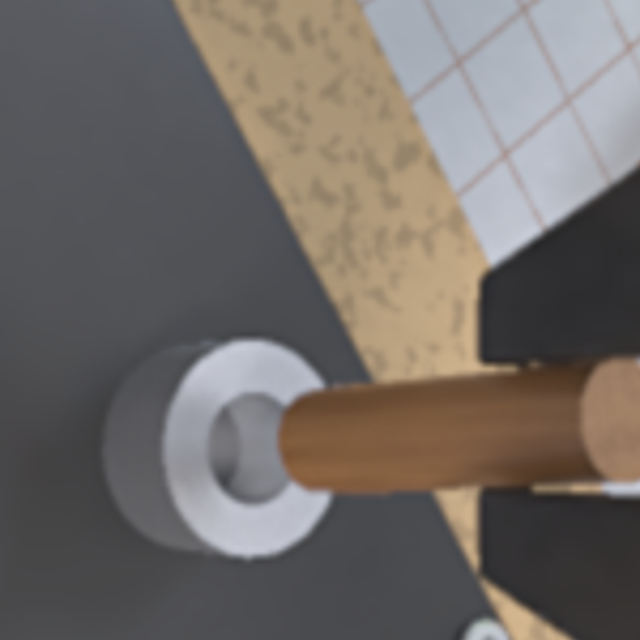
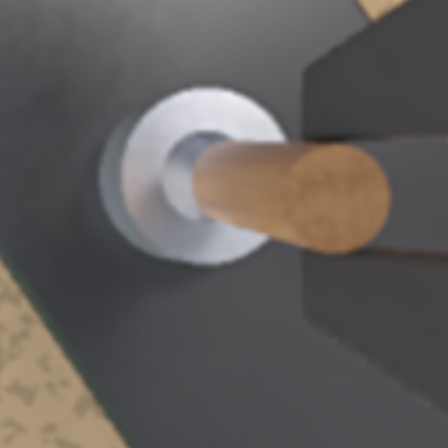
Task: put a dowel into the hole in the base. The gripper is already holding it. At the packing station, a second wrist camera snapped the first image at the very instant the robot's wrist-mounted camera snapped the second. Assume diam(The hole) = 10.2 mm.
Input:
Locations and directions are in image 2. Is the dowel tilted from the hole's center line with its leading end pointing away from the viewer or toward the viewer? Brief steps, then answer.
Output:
If it were straight, the dowel would be seen about 19° from end-on
It's seen about 15° from end-on
Its tail end leans 19 - 15 = 4° toward the viewer, so its leading end points away from the viewer
Answer: Away
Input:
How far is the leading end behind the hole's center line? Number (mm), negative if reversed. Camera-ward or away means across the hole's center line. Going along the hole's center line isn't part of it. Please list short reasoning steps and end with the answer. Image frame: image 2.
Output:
Image 2: leading end at (233, 181), hole at (207, 176)
Image 1: leading end at (317, 441), hole at (254, 448)
Let g be the gap along the axis, d the offset away from image 2's camera, and s the offset downward in image 2
s ≈ 0.7 mm
In image 2 it looks 2.6 mm out along the axis: 0.3 g + 0.95 d - 0.01 s = 2.6
In image 1 it looks 5.3 mm out along the axis: 0.59 g - 0.81 d - 0.04 s = 5.3
Solving: g = 8.9 mm, d = -0.1 mm
Answer: -0.1
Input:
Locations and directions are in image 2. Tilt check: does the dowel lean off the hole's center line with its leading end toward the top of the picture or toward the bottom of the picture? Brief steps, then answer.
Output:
Leading end at (233, 181)
30 mm back along its center line: (329, 197)
If it were straight, that would be at (351, 179)
The difference has a component of 18.1 px toward the bottom of the picture
At about 12.03 px/mm, that's 18.1 / 12.03 = 1.5 mm
Its tail end leans asin(1.5 / 30) = 3° that way, so its leading end points toward the top of the picture
Answer: Up
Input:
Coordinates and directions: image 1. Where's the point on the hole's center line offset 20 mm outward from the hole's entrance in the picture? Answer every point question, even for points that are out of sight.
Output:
(404, 451)
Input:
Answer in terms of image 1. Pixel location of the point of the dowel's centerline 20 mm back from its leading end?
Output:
(497, 429)
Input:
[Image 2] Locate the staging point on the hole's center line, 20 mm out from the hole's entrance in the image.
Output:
(272, 173)
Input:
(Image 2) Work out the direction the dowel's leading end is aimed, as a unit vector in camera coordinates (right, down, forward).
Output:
[-0.04, -0.05, 1.00]
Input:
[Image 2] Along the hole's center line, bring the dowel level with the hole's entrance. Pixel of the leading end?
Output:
(206, 182)
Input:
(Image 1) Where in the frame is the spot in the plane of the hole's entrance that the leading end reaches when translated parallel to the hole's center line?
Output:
(255, 440)
